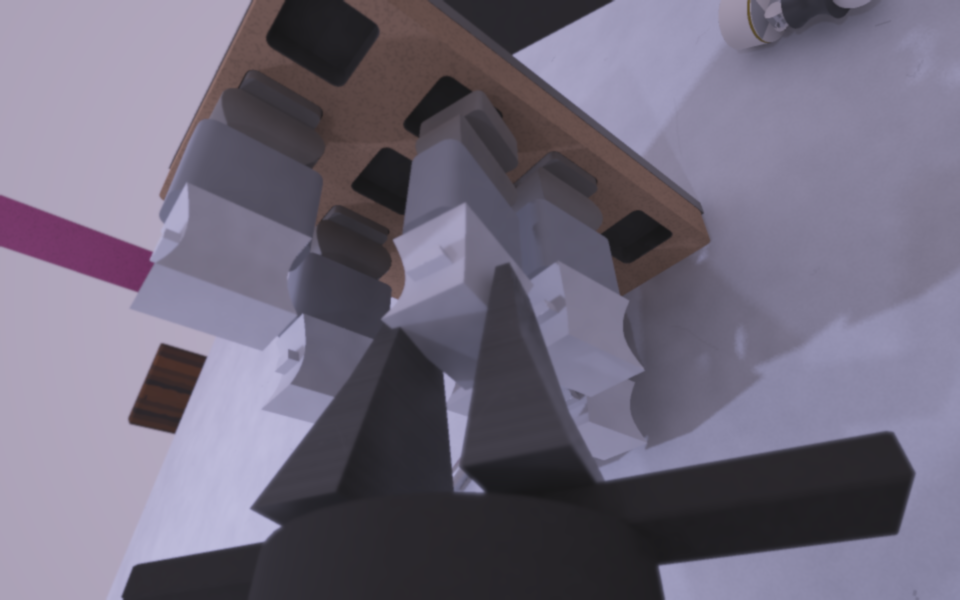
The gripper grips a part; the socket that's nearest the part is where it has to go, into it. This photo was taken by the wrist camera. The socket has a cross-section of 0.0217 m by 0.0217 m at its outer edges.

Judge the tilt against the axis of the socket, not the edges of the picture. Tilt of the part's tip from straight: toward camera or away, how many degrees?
Away, 6°

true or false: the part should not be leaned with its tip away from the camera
true

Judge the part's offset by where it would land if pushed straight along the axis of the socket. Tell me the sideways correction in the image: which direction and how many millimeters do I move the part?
Left, 4.8 mm

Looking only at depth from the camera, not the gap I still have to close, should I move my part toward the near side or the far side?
Toward the near side.

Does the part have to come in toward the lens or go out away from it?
in

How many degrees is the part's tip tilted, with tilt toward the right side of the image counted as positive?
2°

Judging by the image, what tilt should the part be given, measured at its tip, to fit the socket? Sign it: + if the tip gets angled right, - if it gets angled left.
-2°

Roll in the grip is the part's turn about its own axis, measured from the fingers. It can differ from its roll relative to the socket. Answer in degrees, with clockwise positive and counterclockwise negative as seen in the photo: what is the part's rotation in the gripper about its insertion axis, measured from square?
-9°

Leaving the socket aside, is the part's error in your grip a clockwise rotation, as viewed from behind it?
No

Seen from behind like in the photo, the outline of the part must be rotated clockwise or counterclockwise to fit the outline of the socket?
counterclockwise

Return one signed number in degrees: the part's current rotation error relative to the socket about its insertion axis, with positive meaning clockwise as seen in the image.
18

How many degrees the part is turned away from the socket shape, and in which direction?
18° clockwise
